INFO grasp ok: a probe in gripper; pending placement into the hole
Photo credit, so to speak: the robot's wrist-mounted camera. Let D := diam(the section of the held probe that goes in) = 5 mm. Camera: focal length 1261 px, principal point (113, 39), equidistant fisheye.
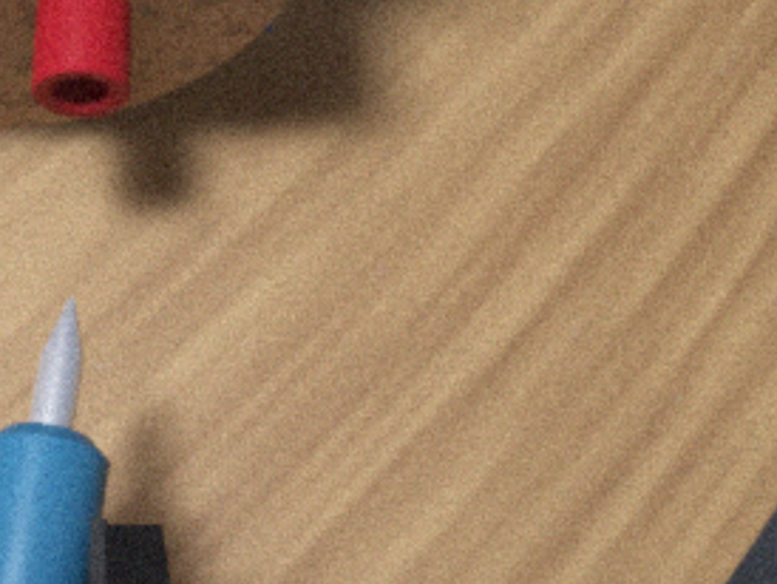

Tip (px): (72, 299)
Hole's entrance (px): (80, 95)
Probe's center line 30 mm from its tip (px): (29, 552)
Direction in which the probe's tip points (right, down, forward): [0.13, -0.79, 0.60]
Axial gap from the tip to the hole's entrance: 27.2 mm
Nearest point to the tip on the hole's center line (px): (72, 301)
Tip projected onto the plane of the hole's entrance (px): (80, 93)
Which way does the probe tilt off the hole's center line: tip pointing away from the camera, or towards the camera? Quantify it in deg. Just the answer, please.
Away, 4°
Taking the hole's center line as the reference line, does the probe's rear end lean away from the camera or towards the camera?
Towards
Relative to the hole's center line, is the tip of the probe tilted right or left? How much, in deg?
Right, 7°
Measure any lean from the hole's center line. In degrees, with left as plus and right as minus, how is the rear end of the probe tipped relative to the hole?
+7°
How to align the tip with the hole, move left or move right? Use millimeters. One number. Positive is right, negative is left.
0.1
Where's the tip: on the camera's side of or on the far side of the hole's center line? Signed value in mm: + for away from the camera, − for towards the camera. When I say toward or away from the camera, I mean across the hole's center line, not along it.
-0.7
